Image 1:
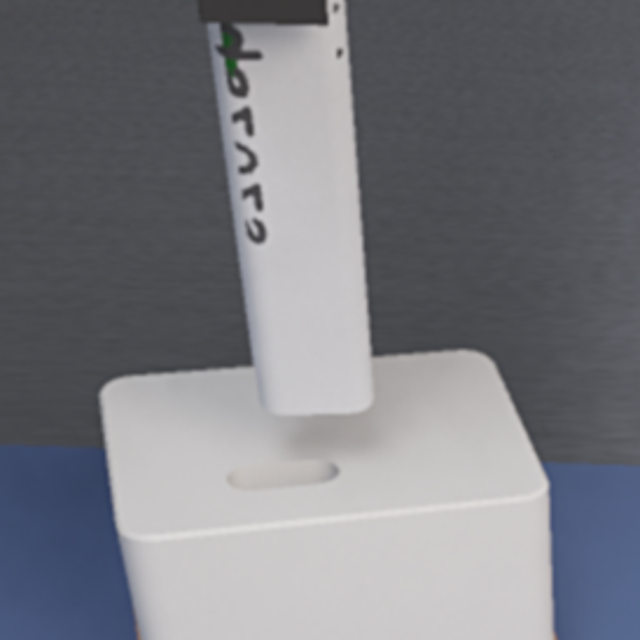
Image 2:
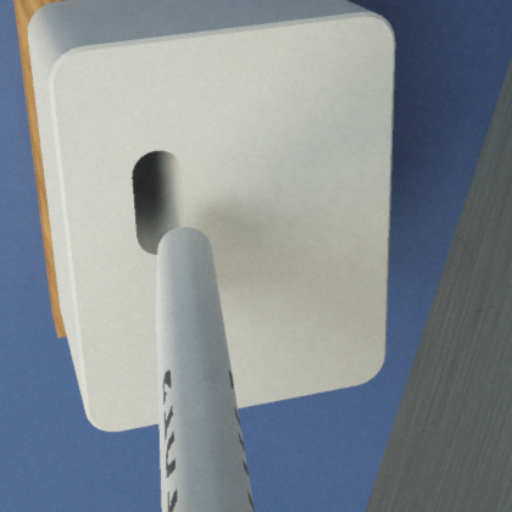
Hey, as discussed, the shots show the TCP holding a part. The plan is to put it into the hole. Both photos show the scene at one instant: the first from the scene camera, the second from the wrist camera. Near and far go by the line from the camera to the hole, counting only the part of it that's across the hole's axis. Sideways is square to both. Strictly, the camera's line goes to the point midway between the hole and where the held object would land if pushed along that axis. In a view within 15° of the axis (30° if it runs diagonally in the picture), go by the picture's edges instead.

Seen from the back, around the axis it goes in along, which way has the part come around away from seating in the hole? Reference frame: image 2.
Clockwise

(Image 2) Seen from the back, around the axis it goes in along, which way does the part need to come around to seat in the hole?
Counterclockwise

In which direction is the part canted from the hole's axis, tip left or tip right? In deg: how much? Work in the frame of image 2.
Right, 11°

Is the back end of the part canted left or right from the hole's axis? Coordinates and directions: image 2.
Left

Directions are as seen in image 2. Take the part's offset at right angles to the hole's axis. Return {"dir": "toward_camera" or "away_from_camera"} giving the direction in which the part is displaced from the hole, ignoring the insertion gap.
{"dir": "away_from_camera"}

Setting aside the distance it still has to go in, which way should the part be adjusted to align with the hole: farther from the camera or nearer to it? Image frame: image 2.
Nearer
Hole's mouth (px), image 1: (283, 474)
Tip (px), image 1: (316, 397)
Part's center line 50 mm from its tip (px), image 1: (290, 145)
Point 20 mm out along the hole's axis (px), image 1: (269, 374)
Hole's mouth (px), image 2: (159, 203)
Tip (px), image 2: (183, 281)
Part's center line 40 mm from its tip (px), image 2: (198, 447)
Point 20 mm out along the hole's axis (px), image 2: (188, 255)
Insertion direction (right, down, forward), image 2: [-0.20, -0.33, 0.92]
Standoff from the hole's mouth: 15 mm
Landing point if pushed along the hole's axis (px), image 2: (162, 242)
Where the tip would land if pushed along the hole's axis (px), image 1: (325, 470)
